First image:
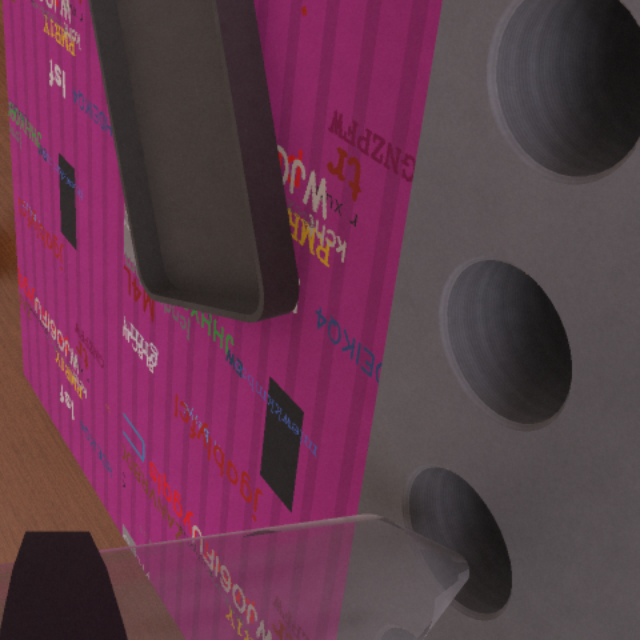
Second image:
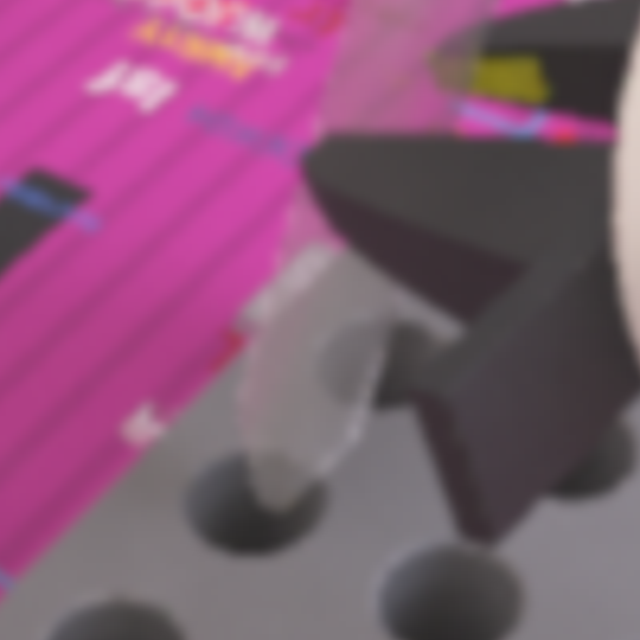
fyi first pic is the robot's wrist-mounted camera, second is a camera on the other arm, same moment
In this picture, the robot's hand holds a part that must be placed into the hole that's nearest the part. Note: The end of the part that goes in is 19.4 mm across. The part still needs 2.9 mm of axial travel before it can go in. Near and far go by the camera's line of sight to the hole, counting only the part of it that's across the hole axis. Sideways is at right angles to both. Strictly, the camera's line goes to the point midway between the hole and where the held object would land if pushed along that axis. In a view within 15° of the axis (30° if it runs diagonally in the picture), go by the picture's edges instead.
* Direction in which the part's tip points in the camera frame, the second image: [-0.25, 0.82, 0.52]
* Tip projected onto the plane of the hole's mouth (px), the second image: (273, 512)
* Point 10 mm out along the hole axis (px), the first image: (398, 559)
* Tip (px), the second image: (272, 500)
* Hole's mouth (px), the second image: (254, 499)
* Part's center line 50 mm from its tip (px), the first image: (201, 616)
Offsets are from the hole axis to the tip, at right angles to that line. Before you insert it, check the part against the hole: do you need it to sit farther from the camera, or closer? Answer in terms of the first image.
Farther
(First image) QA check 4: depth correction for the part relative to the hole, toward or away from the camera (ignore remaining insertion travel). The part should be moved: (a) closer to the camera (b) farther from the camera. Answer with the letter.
b
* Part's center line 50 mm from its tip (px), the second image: (351, 240)
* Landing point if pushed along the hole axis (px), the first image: (471, 562)
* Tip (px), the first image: (455, 568)
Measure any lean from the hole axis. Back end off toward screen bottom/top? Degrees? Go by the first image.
Toward screen top, 5°
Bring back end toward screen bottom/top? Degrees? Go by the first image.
Toward screen bottom, 5°
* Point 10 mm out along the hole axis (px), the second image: (250, 458)
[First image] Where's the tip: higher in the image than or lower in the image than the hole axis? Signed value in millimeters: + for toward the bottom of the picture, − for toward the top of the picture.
3.8
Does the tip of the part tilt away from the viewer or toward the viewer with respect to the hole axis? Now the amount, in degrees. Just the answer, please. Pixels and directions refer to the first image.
Away, 20°
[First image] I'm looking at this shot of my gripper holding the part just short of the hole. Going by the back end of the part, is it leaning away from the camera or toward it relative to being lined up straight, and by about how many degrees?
Toward the camera, 20°
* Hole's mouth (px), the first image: (453, 540)
